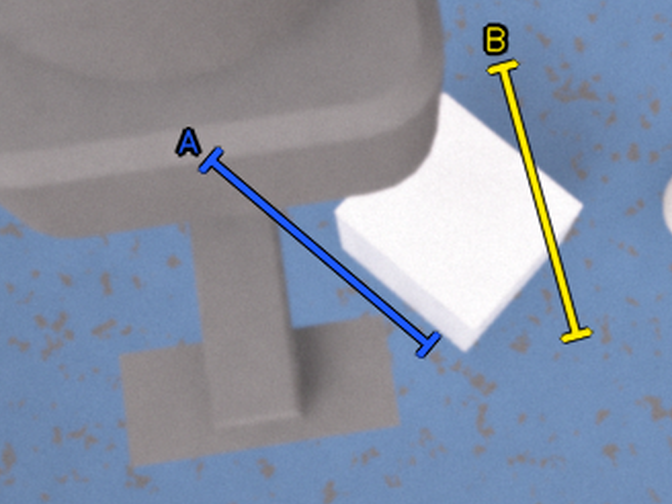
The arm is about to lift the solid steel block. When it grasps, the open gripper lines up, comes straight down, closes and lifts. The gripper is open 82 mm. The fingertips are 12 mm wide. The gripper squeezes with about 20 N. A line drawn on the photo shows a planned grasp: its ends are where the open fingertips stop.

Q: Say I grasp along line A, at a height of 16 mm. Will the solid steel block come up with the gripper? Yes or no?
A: No
